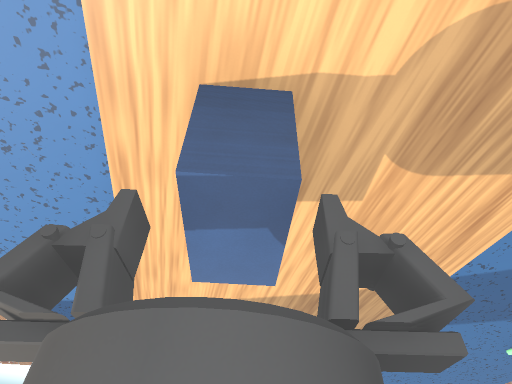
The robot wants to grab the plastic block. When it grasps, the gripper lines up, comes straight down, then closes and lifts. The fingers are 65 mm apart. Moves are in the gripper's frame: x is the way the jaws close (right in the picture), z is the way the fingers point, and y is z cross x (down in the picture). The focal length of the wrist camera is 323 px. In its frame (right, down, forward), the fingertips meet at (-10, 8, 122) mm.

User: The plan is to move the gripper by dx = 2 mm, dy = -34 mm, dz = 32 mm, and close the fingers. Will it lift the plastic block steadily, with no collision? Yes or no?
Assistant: No
